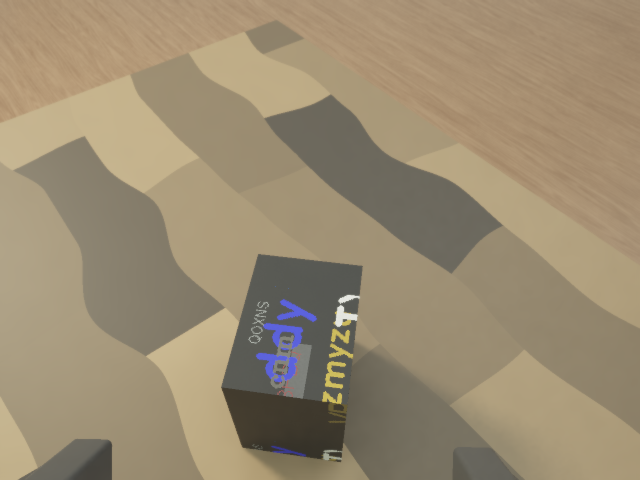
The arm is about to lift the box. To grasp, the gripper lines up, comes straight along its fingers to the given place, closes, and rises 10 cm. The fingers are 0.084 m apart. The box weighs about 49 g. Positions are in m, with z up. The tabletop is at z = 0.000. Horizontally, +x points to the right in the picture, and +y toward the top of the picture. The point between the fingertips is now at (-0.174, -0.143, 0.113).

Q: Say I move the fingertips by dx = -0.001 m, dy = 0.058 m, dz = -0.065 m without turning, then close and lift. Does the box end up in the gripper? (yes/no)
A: yes
